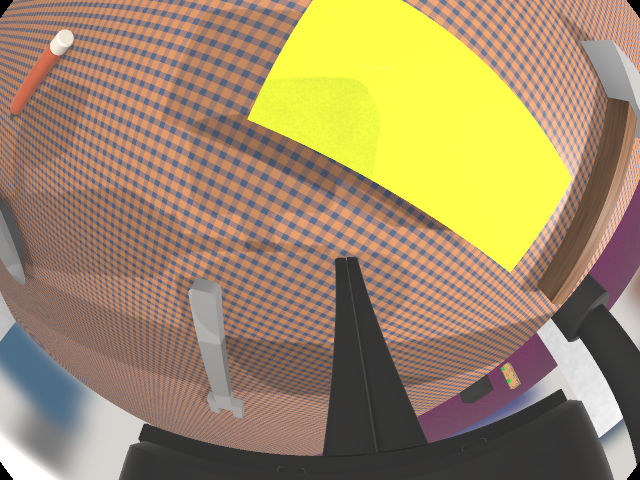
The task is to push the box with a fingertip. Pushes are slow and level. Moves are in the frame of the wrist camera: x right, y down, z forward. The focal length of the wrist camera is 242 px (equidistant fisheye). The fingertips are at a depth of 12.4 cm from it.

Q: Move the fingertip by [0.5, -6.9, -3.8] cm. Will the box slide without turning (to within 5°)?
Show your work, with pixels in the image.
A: The push goes from [346, 260] to [365, 95].
In the image, it goes mostly up.
The center of mass is at [439, 135]. Projected to the push's height, it's at [428, 132].
The push's line passes left of the center of mass.
Pushing up, left of the center of mass, turns it clockwise.
Answer: No.

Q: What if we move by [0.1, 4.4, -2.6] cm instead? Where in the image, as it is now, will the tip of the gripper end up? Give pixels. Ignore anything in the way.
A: [353, 361]
